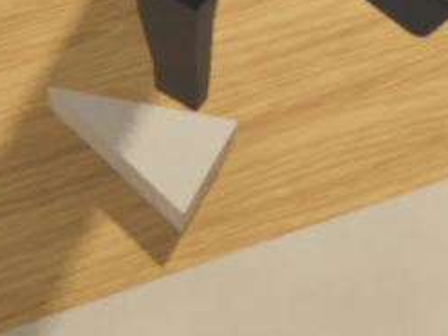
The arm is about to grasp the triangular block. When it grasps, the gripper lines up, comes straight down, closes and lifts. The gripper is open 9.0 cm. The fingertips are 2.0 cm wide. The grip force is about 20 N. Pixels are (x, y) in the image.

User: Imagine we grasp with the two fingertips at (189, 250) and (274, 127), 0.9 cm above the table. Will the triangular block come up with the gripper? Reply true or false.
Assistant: false
